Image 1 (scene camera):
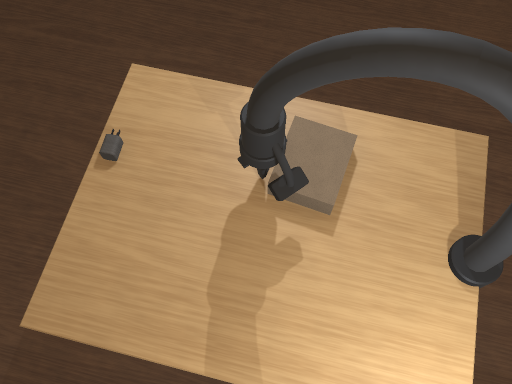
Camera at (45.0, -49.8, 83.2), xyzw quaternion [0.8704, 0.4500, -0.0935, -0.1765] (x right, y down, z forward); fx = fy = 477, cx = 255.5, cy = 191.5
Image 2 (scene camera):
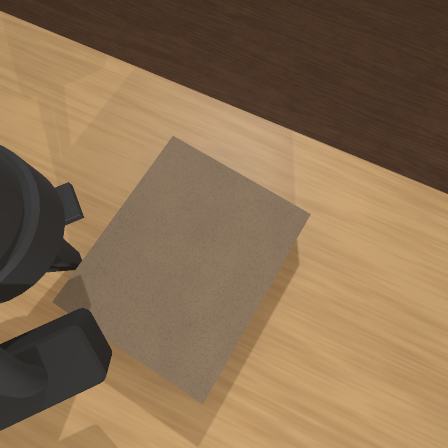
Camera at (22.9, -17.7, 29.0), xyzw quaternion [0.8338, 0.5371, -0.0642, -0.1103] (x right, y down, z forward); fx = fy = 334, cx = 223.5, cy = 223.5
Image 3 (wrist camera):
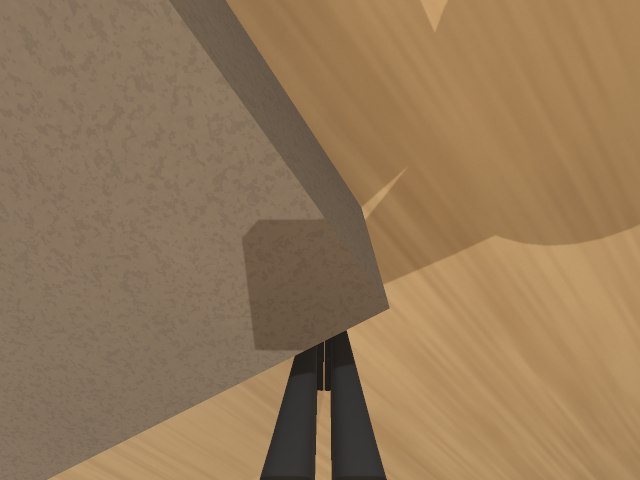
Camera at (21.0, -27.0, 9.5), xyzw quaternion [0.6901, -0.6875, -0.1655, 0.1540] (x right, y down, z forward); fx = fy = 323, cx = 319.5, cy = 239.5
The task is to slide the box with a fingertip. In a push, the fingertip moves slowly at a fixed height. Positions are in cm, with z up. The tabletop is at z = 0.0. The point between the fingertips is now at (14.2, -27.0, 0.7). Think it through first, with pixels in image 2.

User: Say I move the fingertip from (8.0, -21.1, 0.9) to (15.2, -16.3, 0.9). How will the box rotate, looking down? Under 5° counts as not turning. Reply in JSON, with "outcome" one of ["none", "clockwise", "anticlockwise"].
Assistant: Center of mass: (189, 261)
Path: (117, 171) to (198, 220)
Looking along the push, its line passes 3.5 cm left of the center of mass.
Pushing on the left turns it clockwise.
Answer: {"outcome": "clockwise"}
